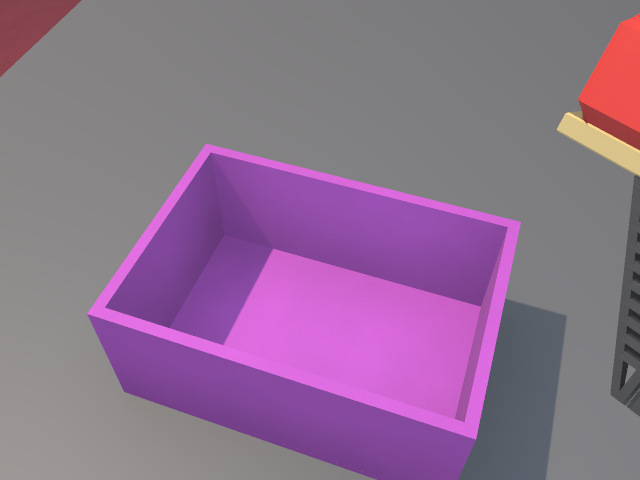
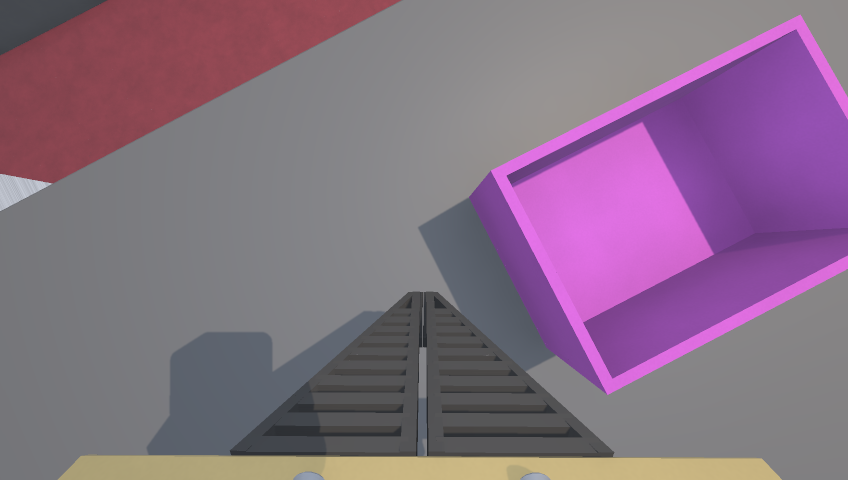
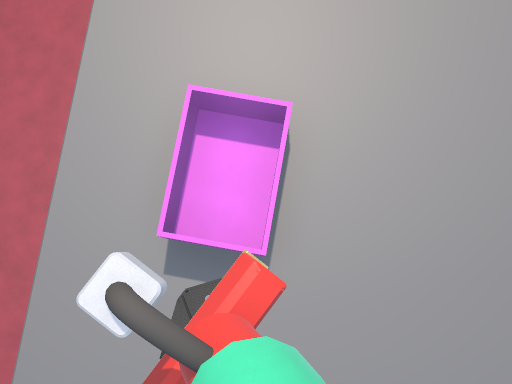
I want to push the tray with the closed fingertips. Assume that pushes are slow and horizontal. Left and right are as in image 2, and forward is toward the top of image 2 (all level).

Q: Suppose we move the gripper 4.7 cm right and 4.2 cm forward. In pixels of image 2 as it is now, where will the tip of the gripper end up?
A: [553, 180]

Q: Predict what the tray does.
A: It slides, and turns clockwise by about 10° (seen from above).

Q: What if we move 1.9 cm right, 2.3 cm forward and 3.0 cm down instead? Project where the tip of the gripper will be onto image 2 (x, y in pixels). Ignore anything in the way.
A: [464, 236]

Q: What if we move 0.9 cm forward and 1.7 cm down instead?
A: [423, 267]

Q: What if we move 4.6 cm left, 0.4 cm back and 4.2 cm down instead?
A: [330, 292]

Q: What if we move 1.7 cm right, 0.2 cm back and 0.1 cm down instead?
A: [469, 301]

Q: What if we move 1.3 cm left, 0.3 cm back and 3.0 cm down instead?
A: [394, 294]

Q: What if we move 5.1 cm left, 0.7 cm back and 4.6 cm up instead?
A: [180, 362]
